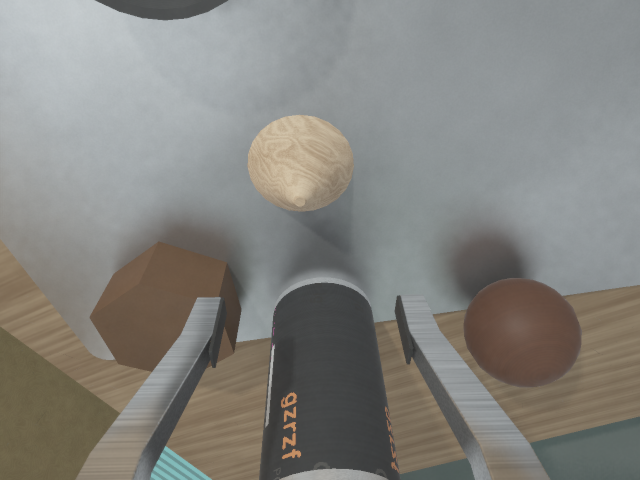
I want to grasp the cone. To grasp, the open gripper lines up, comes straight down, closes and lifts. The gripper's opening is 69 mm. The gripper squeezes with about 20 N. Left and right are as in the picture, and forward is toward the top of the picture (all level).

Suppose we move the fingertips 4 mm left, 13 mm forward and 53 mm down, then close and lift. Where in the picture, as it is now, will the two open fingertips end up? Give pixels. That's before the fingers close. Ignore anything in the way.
(231, 207) and (372, 206)

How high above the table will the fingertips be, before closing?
24 mm

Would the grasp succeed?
No.

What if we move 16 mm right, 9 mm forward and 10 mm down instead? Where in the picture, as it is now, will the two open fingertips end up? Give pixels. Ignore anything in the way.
(266, 272) and (432, 270)

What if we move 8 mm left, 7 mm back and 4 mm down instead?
(209, 309) and (372, 307)

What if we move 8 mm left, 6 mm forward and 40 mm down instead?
(219, 235) and (365, 233)

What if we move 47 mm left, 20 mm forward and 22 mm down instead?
(113, 234) and (279, 233)

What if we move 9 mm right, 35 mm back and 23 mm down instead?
(260, 323) and (398, 321)

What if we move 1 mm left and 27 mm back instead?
(231, 349) and (386, 346)

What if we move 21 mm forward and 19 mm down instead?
(226, 236) and (393, 234)

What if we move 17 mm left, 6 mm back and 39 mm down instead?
(205, 257) and (347, 256)
